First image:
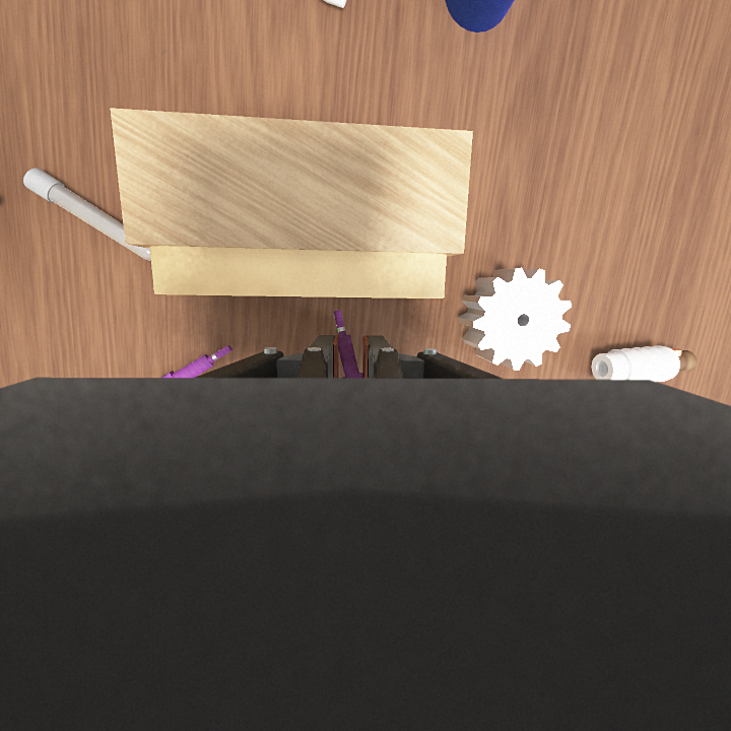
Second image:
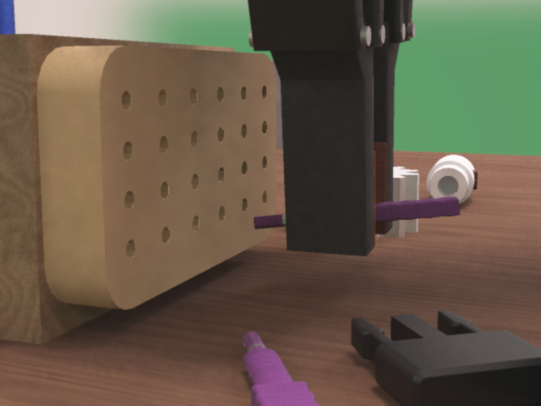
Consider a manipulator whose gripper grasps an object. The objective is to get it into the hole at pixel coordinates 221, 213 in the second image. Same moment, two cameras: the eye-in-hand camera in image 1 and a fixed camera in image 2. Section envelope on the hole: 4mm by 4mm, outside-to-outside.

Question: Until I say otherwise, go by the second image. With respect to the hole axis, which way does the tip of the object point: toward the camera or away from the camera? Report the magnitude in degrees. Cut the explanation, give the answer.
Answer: Toward, 12 degrees
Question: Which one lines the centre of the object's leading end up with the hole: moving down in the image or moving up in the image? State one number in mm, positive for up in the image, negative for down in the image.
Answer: 2.0
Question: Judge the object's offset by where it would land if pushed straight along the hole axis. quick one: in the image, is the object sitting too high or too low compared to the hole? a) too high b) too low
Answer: b
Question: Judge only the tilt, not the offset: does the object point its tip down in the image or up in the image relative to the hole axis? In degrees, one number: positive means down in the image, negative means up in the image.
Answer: 8
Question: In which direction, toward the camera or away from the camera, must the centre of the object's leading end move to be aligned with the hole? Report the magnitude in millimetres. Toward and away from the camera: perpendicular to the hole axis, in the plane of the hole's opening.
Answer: Toward, 4.6 mm
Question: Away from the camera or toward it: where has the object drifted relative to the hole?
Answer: Away from it
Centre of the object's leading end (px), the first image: (336, 310)
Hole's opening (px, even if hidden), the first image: (328, 293)
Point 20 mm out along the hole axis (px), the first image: (328, 335)
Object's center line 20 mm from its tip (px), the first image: (346, 350)
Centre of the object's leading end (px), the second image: (254, 222)
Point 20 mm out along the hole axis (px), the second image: (288, 218)
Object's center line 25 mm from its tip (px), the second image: (342, 215)
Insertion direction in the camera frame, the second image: [-0.94, -0.05, 0.35]
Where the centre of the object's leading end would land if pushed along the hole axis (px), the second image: (227, 221)
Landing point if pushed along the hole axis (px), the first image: (336, 293)
